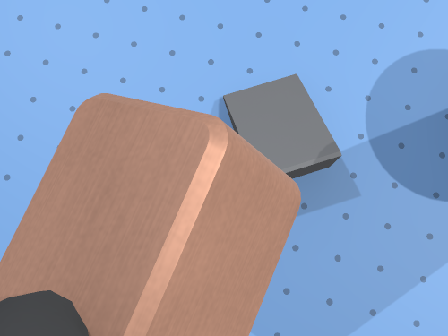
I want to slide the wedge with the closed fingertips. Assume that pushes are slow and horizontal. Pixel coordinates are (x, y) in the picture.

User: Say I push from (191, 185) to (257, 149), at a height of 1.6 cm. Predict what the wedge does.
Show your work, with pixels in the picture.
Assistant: In the picture, it goes mostly right.
The center of mass is at (282, 139). Projected to the push's height, it's at (284, 135).
The push's line passes through the center of mass.
Pushing right, through the center of mass, slides it with almost no turn.
Answer: It slides along with almost no turn.
